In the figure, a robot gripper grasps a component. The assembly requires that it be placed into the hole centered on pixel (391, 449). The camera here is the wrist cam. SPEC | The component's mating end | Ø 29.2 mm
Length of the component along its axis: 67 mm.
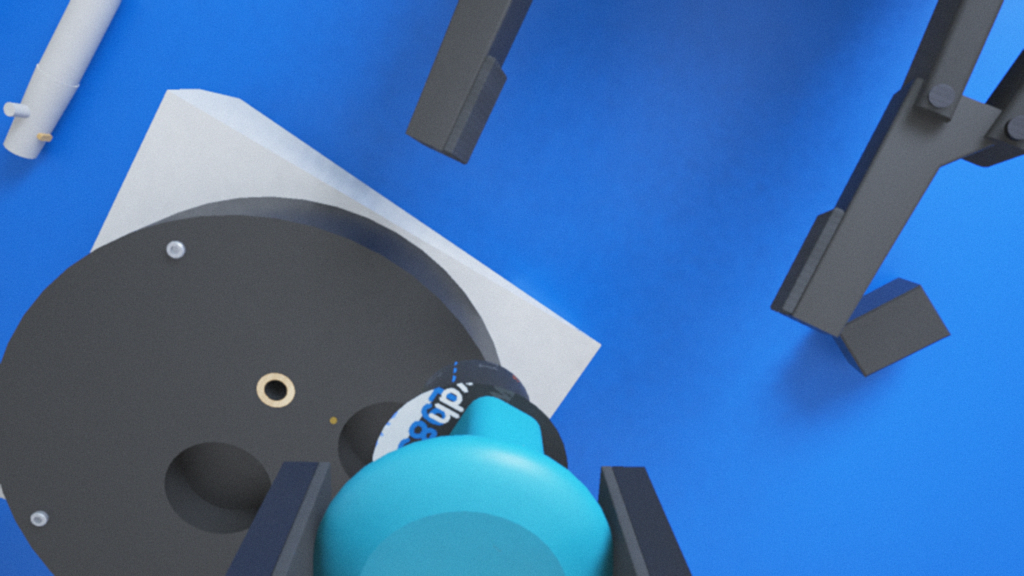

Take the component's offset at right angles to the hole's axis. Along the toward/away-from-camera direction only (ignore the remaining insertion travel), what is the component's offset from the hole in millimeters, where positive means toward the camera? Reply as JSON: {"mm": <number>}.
{"mm": 29.2}
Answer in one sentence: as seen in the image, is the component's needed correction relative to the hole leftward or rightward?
Its needed correction is leftward.
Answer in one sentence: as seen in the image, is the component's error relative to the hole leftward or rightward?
Its error is rightward.
